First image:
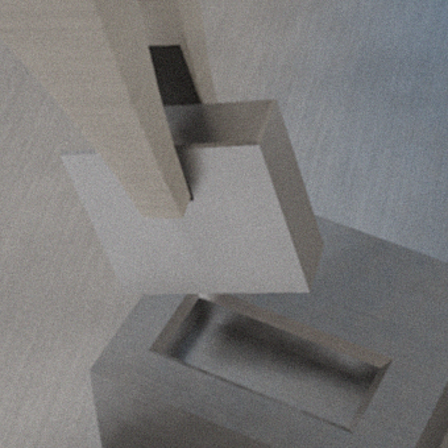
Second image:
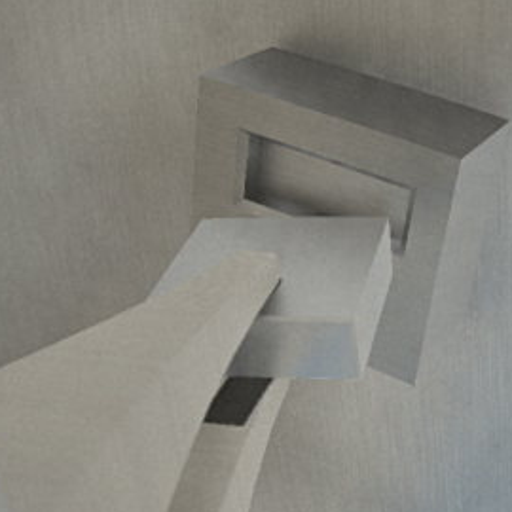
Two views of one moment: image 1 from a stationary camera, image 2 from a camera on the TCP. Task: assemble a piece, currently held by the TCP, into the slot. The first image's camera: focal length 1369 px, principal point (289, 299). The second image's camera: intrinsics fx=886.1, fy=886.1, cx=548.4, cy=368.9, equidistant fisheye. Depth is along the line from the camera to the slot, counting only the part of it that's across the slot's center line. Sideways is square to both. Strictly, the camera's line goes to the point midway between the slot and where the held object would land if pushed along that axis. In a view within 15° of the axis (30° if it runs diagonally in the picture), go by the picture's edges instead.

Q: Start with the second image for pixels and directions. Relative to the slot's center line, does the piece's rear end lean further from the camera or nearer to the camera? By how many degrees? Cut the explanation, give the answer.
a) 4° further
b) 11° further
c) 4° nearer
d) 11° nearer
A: d
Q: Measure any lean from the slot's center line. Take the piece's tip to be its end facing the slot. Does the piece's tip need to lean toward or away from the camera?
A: It needs to lean toward the camera.
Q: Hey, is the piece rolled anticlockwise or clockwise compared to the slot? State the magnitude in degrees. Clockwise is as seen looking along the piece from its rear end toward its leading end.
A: 12° anticlockwise
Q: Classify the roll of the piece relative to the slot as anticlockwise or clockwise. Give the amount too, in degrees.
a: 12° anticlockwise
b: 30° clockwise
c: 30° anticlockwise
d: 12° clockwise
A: a
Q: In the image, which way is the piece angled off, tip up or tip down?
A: Tip up
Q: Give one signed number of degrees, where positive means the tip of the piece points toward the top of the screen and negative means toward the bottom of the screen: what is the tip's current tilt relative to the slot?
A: 13
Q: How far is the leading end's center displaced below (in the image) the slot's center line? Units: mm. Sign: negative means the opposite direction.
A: 5
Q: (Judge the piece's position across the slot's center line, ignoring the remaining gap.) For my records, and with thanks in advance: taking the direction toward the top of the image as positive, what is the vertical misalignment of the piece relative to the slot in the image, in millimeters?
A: -5 mm
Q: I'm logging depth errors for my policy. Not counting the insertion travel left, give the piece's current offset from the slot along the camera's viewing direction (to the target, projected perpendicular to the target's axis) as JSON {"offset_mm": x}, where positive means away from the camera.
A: {"offset_mm": -7}
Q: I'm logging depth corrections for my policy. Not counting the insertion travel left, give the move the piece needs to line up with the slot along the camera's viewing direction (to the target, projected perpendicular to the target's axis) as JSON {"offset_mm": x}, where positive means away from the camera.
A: {"offset_mm": 7}
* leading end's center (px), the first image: (224, 272)
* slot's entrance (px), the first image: (270, 354)
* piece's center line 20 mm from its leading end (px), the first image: (193, 194)
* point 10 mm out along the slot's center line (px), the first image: (271, 325)
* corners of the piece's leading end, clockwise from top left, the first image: (147, 254), (321, 250), (308, 292), (129, 294)
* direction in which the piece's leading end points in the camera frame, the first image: [0.25, 0.70, 0.66]
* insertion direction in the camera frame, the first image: [-0.02, 0.62, 0.78]
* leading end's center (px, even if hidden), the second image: (297, 244)
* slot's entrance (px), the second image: (317, 197)
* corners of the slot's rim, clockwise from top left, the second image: (244, 137), (406, 194), (394, 260), (238, 201)
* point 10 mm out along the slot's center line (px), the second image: (294, 213)
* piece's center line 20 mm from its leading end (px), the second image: (270, 297)
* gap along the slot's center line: 24 mm
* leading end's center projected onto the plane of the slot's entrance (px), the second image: (353, 201)
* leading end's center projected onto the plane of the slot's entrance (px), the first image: (227, 346)
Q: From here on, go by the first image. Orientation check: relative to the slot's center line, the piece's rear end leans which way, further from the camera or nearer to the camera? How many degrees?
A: 8° further
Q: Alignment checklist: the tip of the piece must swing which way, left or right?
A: left
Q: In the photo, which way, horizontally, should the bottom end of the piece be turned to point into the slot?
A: Left
